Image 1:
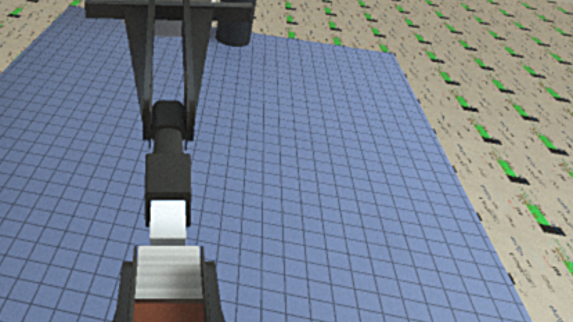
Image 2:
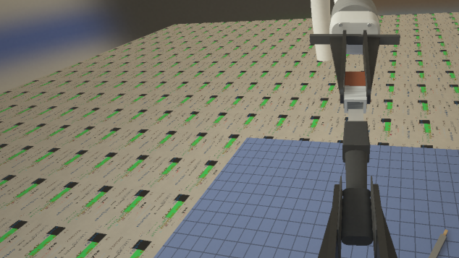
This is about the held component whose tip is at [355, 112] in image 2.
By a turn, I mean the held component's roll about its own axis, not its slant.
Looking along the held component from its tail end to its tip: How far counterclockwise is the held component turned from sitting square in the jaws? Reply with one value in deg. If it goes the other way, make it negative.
-2
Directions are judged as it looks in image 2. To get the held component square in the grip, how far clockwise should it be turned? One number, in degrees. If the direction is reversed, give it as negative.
-2
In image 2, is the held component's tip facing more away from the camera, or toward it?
away
